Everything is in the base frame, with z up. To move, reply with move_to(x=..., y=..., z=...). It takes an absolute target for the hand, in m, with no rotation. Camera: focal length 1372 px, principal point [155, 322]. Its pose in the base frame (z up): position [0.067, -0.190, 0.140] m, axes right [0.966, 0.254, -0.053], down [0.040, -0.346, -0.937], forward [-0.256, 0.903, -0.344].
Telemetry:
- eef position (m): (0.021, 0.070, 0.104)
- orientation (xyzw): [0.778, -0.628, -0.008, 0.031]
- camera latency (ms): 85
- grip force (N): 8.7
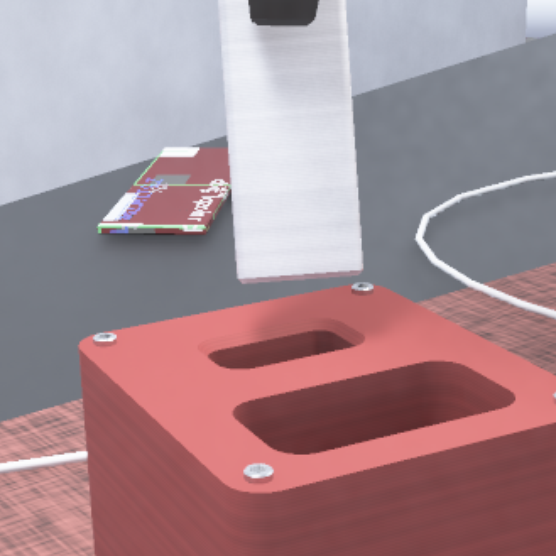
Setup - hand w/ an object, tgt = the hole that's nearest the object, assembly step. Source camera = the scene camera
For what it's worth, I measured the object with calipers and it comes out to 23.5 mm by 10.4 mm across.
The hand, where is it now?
(0.021, 0.070, 0.104)

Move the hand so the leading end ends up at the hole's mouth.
move_to(x=0.018, y=0.066, z=0.093)

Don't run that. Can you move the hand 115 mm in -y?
move_to(x=0.021, y=-0.045, z=0.104)
